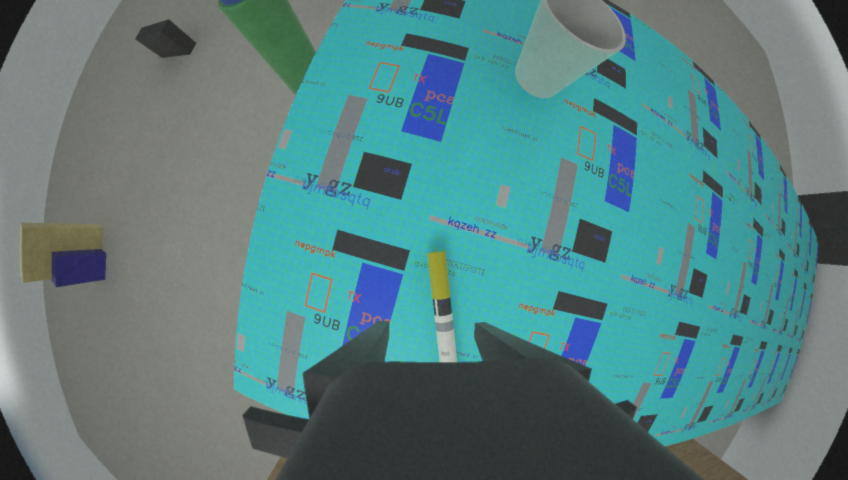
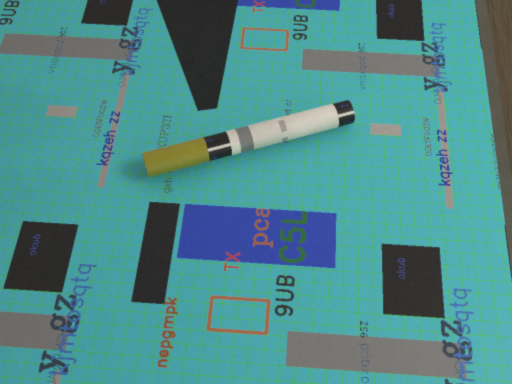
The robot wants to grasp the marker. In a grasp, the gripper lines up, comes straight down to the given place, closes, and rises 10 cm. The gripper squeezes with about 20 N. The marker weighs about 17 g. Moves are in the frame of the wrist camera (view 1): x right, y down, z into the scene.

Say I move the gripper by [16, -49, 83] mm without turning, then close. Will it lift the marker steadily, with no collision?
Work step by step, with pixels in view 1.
Open fingertips: [419, 241] and [477, 243]
Their height above the table: 13 mm
Way in: clear.
Between the pads: nothing. They close 3 mm to the side of it.
Answer: No.

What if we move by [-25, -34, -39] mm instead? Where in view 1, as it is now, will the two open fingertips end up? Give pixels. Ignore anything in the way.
[321, 278] and [434, 283]

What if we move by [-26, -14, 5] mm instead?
[347, 301] and [430, 304]

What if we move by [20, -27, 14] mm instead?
[424, 279] and [503, 280]

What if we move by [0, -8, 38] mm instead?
[395, 301] and [465, 302]

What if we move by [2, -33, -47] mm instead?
[379, 284] and [502, 286]

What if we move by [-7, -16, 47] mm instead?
[387, 288] and [454, 289]

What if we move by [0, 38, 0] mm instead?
[391, 385] and [471, 386]

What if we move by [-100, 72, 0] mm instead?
[258, 408] and [320, 421]
